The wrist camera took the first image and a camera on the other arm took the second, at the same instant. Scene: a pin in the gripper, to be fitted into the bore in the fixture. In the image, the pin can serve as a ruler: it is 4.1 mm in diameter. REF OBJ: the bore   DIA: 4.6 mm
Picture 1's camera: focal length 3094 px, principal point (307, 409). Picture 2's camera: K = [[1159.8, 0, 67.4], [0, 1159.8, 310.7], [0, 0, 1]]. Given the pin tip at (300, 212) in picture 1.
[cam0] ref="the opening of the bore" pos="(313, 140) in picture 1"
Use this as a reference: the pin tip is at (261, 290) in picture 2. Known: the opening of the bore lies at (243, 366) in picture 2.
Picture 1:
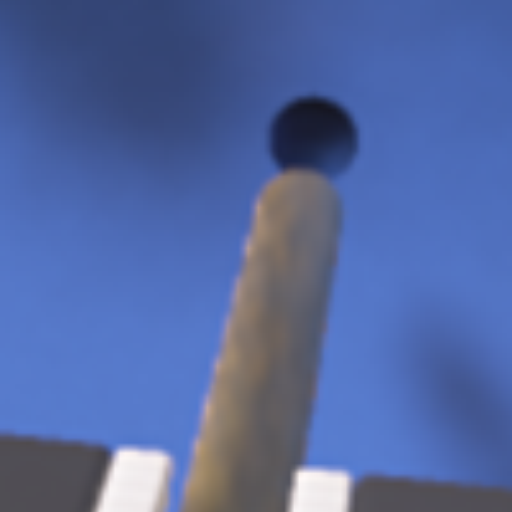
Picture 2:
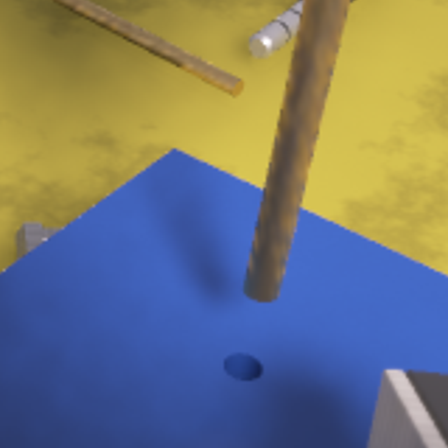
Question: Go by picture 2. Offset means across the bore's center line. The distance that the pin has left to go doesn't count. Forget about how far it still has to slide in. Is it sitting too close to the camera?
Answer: No
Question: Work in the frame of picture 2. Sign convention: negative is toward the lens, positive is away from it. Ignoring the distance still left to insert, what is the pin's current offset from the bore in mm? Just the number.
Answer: 0.7
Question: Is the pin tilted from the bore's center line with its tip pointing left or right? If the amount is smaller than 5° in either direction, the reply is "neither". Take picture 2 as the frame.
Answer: neither
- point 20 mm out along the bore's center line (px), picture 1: (289, 251)
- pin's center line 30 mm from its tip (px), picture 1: (256, 426)
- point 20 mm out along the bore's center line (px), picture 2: (273, 230)
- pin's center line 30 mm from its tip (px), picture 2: (316, 46)
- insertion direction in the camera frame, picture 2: [-0.06, 0.75, 0.66]
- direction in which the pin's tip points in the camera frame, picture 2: [-0.06, 0.75, 0.66]
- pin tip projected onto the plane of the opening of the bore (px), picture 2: (244, 363)
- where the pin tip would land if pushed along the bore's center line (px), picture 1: (313, 153)
